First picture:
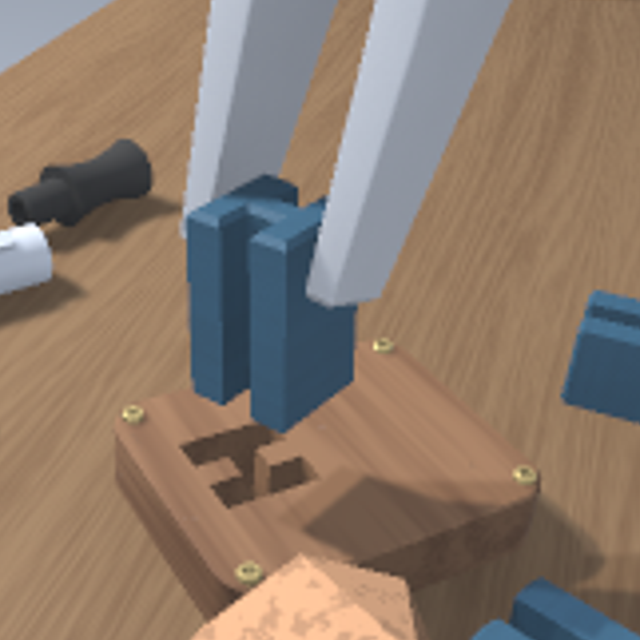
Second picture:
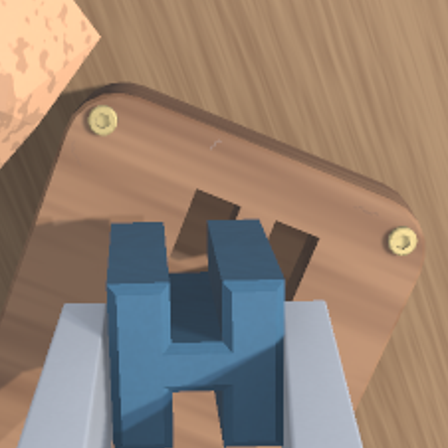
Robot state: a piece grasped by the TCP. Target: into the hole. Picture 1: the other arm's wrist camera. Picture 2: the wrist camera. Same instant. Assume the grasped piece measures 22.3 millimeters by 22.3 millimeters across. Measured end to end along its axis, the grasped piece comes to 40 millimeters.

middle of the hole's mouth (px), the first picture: (249,461)
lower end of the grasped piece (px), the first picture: (273,391)
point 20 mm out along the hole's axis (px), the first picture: (254,385)
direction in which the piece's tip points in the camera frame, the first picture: [0.00, 0.84, 0.55]
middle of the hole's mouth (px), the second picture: (233,274)
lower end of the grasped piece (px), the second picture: (186,291)
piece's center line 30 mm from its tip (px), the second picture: (194,347)
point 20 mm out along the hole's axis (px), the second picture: (233,306)
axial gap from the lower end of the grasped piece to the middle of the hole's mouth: 2.39 cm
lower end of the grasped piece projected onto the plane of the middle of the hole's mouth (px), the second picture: (190,254)
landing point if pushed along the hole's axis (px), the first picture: (265,484)

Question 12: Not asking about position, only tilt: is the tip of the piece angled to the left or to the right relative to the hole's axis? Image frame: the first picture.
right

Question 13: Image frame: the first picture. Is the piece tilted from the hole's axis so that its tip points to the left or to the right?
right

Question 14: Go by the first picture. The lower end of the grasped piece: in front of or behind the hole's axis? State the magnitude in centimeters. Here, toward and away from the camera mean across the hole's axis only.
in front, 0.71 cm

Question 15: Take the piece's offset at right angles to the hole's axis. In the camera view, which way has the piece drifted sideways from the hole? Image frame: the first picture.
To the right

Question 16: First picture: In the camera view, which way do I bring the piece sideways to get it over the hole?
To the left

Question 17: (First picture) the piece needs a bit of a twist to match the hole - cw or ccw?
cw

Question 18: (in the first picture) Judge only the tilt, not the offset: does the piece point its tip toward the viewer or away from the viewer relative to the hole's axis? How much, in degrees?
toward, 2°
